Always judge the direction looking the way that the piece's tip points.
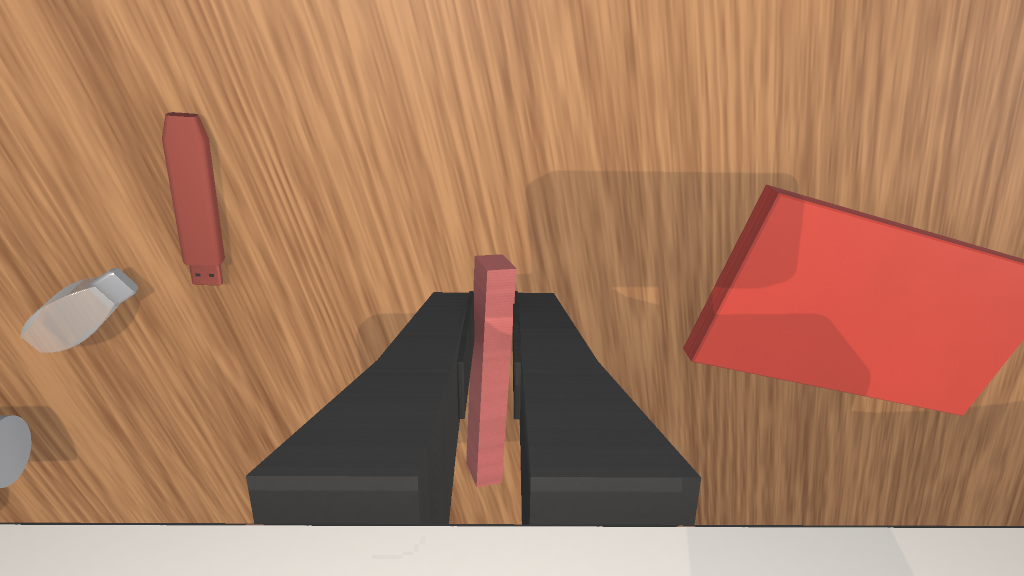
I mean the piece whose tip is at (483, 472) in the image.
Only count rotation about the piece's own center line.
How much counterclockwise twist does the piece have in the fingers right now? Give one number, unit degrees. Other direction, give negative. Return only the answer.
19
